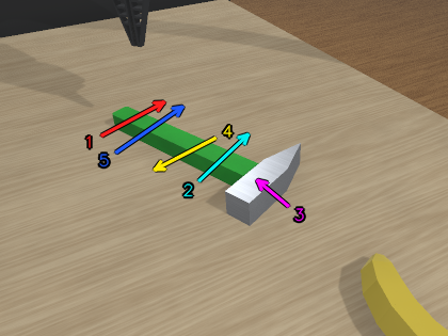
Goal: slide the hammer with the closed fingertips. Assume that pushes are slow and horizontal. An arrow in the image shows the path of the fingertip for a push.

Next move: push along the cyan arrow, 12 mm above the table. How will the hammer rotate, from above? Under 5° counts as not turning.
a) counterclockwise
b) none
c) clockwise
c
